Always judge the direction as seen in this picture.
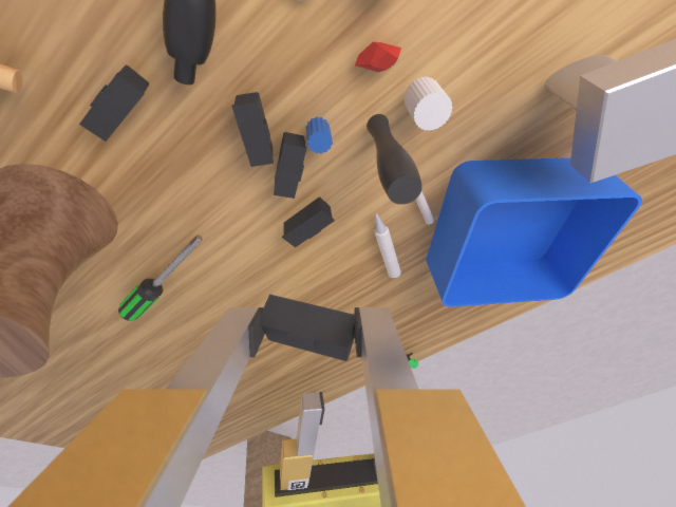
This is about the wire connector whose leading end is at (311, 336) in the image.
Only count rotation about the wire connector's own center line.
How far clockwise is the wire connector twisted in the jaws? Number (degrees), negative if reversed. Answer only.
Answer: +17
